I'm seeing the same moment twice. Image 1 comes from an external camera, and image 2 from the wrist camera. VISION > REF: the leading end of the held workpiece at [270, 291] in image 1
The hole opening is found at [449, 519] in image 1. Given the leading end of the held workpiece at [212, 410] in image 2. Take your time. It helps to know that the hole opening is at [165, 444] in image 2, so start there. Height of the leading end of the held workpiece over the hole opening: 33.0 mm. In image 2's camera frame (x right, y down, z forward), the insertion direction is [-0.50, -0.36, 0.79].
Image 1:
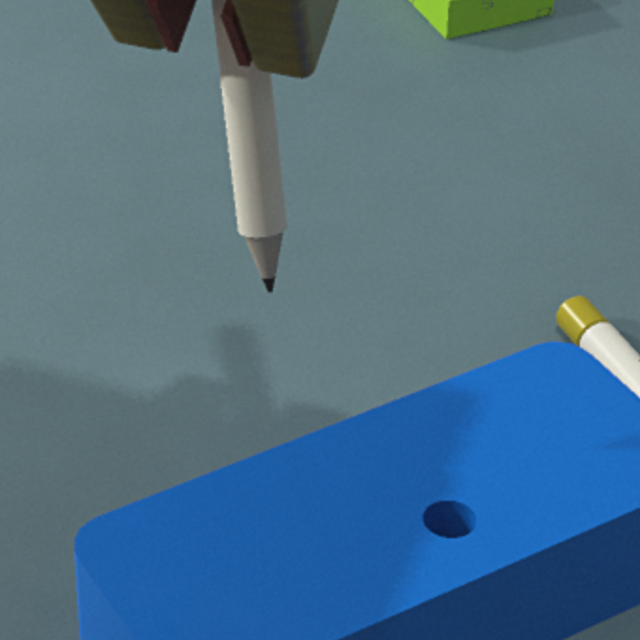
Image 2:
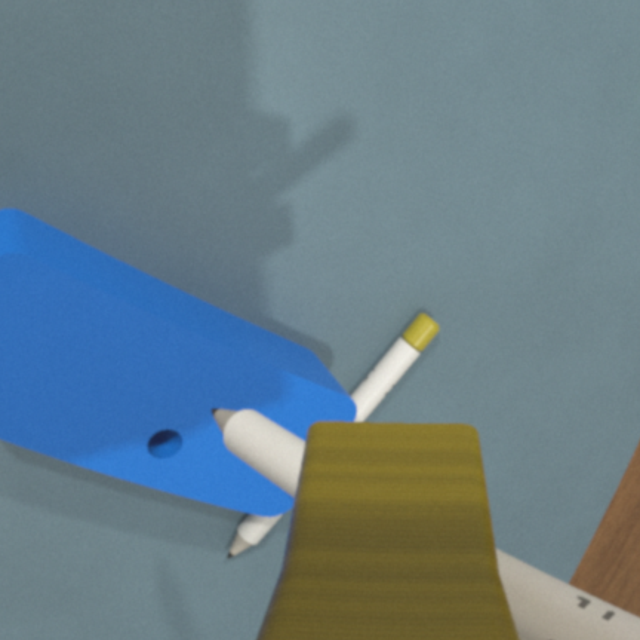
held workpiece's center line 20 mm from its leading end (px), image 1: [256, 171]
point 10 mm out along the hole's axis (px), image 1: [453, 472]
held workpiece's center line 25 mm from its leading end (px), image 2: [296, 466]
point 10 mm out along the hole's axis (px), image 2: [176, 471]
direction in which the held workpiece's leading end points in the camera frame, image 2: [-0.67, -0.12, 0.73]
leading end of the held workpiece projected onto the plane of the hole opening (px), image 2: [165, 318]
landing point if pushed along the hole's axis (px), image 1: [268, 448]
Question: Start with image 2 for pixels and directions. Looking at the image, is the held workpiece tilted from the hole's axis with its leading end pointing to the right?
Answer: no
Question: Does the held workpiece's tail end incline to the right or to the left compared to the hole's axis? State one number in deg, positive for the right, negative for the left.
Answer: 15
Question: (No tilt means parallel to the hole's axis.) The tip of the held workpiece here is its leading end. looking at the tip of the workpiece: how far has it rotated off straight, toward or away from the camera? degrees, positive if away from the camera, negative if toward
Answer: +9°
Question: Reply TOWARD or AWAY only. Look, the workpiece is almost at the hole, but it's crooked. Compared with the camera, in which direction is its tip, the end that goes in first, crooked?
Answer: AWAY
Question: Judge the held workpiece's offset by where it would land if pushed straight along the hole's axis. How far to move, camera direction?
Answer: 30.8 mm away from the camera.
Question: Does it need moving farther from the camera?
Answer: Yes.
